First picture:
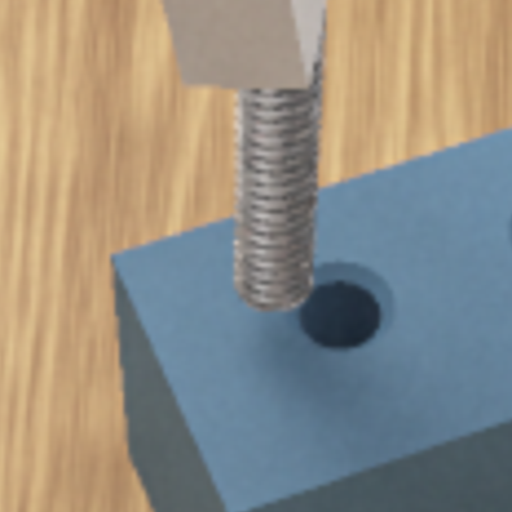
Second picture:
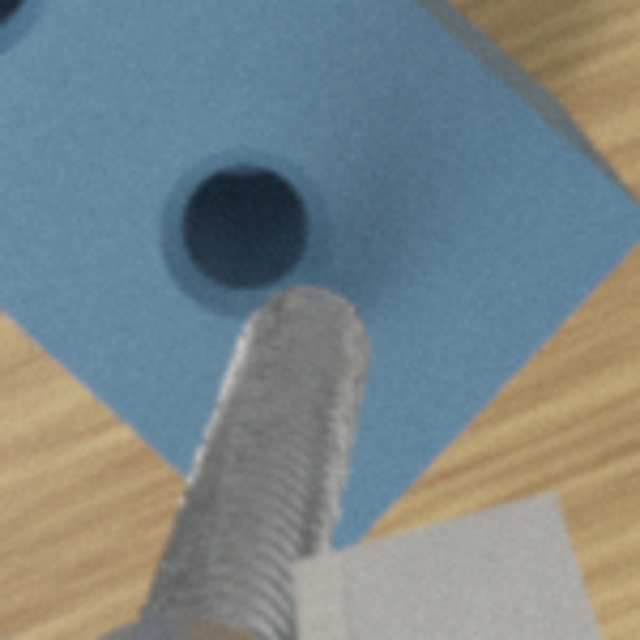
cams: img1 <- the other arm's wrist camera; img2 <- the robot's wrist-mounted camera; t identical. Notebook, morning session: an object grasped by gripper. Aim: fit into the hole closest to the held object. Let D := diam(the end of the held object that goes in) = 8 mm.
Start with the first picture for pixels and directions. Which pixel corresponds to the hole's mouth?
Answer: (340, 306)
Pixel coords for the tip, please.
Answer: (273, 285)
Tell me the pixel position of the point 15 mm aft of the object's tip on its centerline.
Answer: (277, 171)
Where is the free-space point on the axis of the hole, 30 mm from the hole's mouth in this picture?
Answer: (347, 110)
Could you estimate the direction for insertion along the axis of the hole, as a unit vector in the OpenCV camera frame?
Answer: [-0.02, 0.52, 0.85]
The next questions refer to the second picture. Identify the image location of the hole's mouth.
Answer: (245, 233)
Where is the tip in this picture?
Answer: (308, 343)
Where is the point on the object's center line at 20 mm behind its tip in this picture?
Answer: (268, 479)
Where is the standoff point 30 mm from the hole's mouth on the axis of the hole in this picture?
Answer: (253, 393)
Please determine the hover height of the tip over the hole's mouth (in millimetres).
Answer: 5.0
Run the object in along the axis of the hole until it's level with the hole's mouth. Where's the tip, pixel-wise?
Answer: (305, 318)
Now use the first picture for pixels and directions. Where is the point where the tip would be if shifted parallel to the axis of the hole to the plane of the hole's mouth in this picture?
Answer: (273, 315)
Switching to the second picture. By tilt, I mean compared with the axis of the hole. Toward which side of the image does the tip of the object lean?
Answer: Right
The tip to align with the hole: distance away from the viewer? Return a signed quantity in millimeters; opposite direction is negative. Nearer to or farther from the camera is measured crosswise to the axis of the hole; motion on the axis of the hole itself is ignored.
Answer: -5.9
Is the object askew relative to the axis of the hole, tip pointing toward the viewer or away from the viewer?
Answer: Toward
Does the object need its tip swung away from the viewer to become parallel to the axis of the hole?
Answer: Yes
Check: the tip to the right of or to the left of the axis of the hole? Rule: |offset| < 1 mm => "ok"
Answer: Right
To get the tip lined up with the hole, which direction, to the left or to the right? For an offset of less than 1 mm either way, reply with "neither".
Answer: Left
